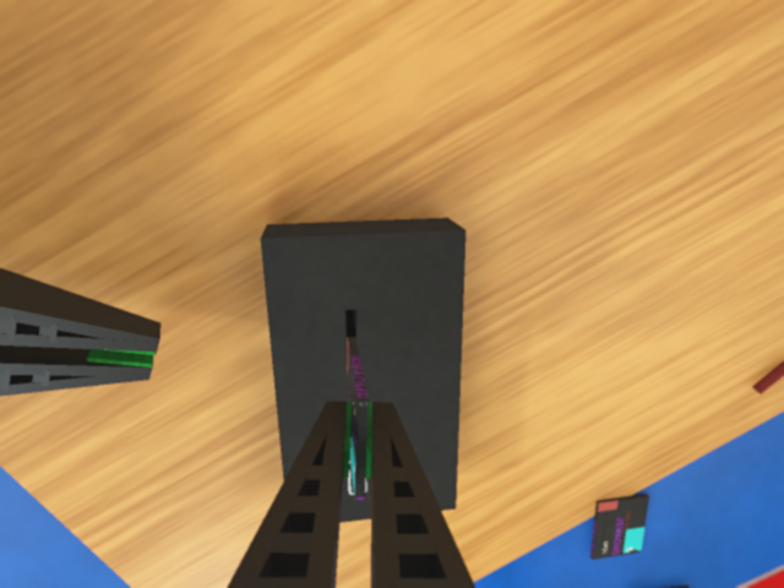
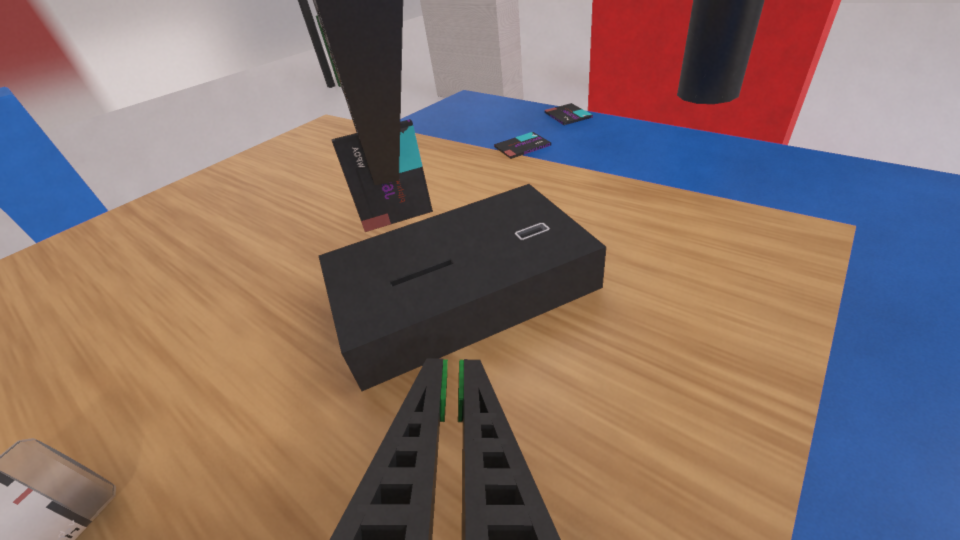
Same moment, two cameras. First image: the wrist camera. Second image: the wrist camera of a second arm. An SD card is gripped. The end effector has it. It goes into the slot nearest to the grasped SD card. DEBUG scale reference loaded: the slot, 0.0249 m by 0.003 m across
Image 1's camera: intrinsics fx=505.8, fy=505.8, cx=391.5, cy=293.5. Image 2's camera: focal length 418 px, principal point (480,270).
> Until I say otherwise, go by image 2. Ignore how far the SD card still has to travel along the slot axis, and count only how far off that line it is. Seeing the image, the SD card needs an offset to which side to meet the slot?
The right
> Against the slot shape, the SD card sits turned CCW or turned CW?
CW
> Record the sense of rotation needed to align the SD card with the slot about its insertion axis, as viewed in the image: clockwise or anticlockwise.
anticlockwise
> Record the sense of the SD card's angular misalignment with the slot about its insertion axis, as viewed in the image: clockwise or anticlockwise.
clockwise
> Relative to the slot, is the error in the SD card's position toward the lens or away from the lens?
Toward the lens
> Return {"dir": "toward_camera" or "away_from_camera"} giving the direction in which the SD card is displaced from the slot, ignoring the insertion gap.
{"dir": "toward_camera"}
